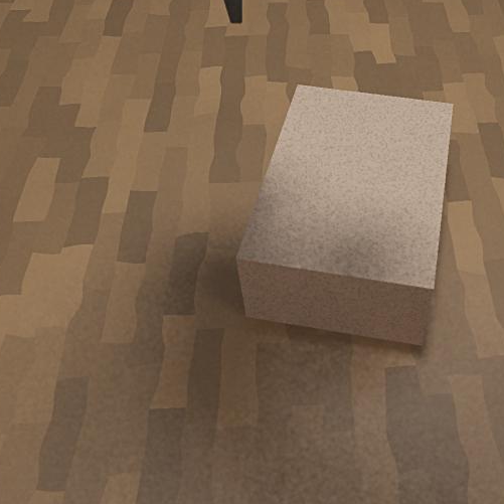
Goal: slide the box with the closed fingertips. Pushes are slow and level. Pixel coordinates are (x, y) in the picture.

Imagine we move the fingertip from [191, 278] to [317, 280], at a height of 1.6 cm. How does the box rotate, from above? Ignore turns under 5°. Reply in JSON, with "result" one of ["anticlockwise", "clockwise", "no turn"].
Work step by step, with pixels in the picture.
In the picture, it goes mostly right.
The center of mass is at [354, 205]. Projected to the push's height, it's at [354, 218].
The push's line passes below the center of mass.
Pushing right, below the center of mass, turns it counterclockwise.
Answer: {"result": "anticlockwise"}
